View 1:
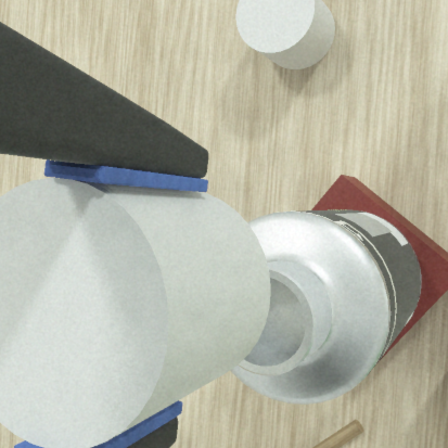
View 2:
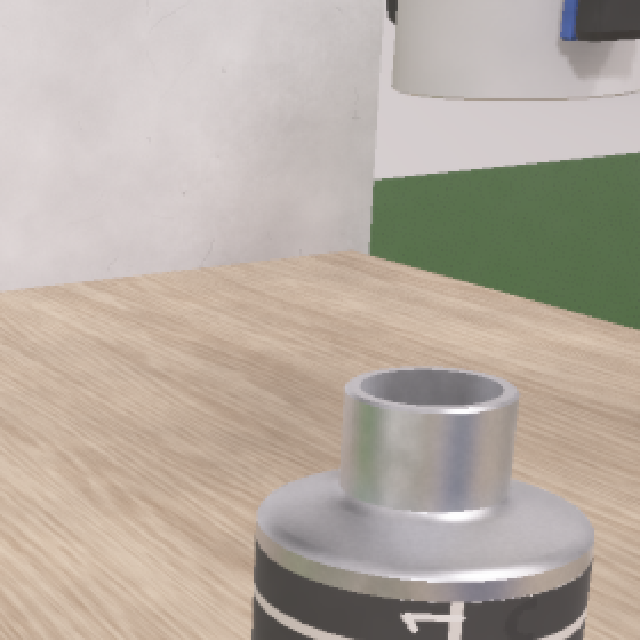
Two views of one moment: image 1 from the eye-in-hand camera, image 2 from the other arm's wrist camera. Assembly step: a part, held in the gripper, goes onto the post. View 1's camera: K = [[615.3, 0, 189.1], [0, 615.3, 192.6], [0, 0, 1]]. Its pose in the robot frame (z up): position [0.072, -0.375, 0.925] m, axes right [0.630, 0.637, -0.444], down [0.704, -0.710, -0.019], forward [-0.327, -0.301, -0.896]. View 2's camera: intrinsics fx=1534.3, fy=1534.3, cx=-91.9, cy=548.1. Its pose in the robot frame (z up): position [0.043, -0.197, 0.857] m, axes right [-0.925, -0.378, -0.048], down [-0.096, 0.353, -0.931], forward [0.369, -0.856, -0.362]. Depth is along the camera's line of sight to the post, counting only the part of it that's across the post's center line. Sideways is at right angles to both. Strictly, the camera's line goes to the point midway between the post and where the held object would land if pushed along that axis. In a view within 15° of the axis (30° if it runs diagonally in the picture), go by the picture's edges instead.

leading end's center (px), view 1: (180, 284)
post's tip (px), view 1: (261, 321)
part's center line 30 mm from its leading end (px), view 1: (60, 310)
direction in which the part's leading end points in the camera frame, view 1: [0.45, 0.04, 0.89]
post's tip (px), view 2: (430, 387)
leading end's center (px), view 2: (515, 88)
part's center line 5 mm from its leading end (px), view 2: (519, 47)
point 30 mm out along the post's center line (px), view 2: (447, 177)
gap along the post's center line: 42.7 mm
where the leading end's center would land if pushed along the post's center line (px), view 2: (485, 410)
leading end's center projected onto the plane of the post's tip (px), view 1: (268, 262)
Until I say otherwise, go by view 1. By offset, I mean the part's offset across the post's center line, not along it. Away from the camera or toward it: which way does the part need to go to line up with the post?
away
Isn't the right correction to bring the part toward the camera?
No
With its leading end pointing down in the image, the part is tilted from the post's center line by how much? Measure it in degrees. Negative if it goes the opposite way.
1
